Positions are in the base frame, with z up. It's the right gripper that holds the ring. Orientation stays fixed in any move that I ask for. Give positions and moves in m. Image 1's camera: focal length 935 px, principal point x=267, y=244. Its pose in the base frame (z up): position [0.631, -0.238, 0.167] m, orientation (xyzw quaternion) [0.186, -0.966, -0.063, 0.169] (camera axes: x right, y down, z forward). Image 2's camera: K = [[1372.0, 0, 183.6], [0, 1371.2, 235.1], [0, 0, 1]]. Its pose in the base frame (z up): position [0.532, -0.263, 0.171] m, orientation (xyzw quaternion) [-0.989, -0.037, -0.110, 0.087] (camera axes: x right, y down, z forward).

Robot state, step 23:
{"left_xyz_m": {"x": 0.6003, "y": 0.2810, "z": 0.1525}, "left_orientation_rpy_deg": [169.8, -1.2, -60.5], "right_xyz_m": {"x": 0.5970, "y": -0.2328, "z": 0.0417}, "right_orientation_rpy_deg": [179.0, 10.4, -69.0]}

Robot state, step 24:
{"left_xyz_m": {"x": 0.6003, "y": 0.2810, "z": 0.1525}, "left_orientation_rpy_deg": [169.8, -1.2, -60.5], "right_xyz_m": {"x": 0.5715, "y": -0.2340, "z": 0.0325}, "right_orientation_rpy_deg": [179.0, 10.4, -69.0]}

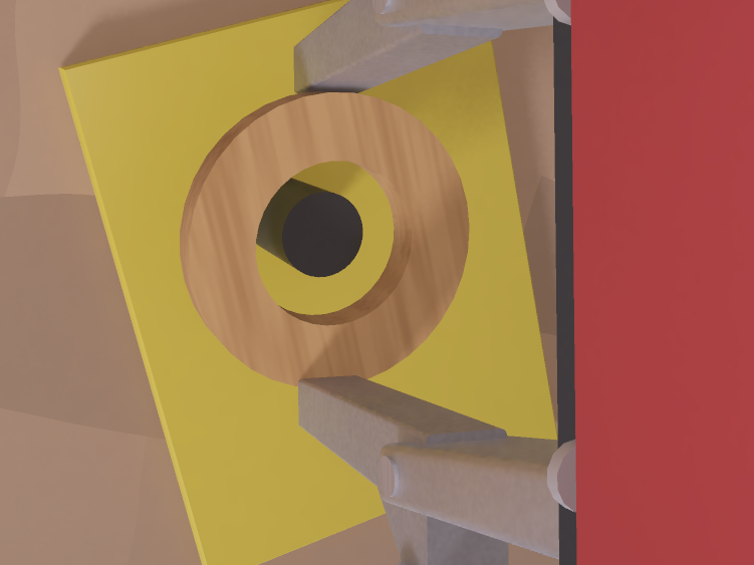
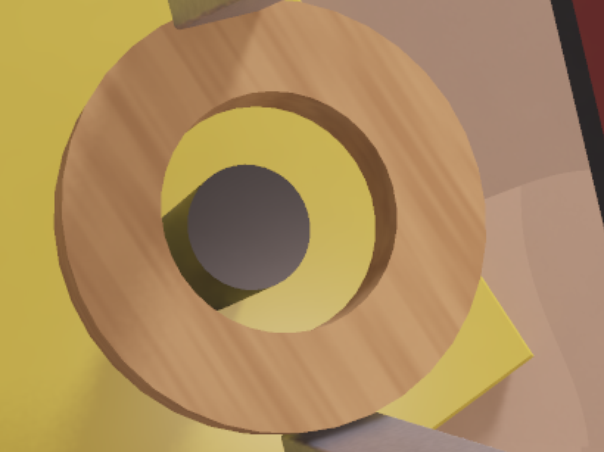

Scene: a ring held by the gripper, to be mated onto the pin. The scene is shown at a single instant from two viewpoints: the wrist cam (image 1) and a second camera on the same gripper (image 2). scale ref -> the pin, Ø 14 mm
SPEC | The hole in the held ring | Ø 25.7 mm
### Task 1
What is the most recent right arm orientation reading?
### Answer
[179.0, 10.4, -69.0]
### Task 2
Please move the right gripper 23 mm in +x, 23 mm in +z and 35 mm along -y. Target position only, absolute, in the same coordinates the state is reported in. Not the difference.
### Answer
{"x": 0.5945, "y": -0.2690, "z": 0.0555}
